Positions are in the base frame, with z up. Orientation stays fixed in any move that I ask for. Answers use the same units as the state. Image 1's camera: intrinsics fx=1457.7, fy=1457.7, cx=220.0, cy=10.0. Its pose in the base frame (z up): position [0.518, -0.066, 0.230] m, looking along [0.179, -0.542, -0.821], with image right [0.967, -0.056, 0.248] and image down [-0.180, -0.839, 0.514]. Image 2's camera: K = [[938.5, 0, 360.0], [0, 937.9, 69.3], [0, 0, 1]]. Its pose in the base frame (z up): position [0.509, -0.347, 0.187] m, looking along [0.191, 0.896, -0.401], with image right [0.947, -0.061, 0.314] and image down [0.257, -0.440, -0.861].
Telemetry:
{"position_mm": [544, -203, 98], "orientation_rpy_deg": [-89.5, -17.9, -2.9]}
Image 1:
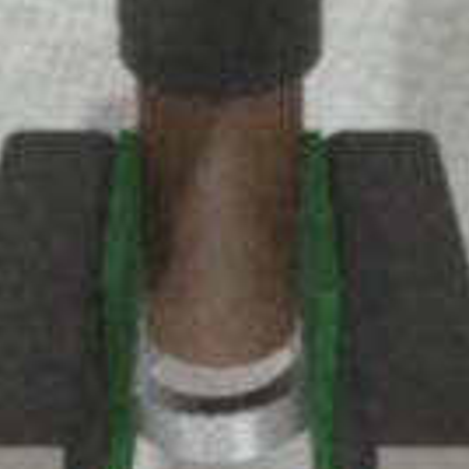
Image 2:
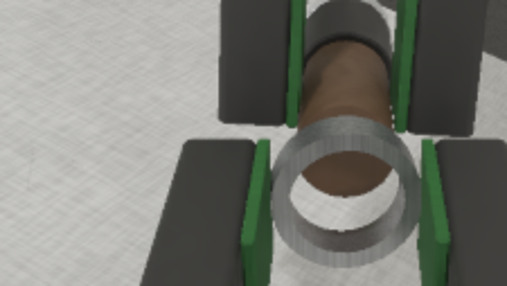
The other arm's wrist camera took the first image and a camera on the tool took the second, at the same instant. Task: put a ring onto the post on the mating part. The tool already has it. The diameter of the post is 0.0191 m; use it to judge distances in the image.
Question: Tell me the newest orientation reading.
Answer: [-89.5, -17.9, -2.9]
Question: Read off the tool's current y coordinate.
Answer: -203
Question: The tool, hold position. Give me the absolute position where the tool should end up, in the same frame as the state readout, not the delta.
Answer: [544, -203, 98]
